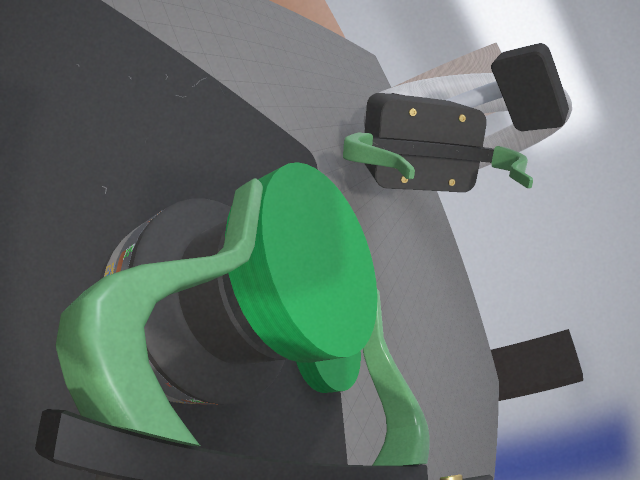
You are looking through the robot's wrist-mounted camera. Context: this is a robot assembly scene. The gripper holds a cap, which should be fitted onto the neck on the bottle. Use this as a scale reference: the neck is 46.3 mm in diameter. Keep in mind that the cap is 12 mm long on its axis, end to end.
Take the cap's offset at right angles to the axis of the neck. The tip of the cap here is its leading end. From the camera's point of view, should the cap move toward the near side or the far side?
Toward the far side.

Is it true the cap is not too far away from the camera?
Yes

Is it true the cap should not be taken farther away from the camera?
No

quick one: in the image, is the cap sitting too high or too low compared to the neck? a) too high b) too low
a
